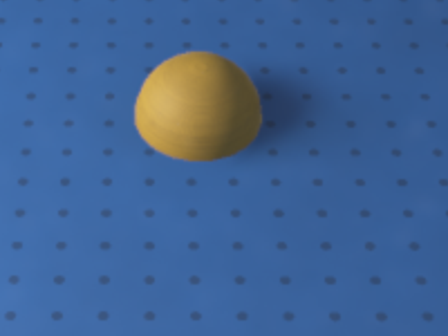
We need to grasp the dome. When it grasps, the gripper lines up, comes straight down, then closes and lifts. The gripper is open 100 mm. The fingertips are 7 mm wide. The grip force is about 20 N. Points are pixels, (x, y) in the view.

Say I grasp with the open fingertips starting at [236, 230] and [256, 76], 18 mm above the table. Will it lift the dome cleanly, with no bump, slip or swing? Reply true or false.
false
